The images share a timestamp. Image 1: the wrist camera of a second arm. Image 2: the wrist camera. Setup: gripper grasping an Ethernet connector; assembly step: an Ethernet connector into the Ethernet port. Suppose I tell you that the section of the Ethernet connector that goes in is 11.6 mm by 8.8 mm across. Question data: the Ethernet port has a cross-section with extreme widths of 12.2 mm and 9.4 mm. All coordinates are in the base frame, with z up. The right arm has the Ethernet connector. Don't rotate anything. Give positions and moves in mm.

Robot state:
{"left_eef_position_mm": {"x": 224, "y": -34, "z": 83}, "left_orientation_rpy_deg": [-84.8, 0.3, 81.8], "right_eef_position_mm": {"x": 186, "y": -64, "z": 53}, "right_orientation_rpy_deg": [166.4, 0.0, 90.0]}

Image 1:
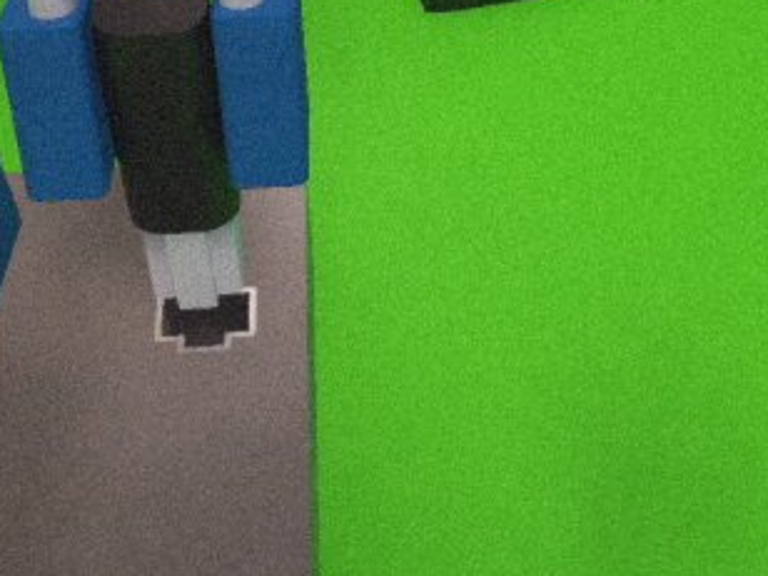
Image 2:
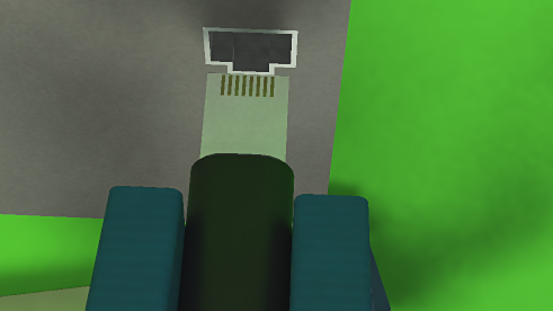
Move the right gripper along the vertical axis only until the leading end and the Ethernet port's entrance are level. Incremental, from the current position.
{"x": 0, "y": 0, "z": -7}
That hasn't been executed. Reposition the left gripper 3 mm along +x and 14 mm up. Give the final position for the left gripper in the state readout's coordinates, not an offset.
{"x": 227, "y": -34, "z": 97}
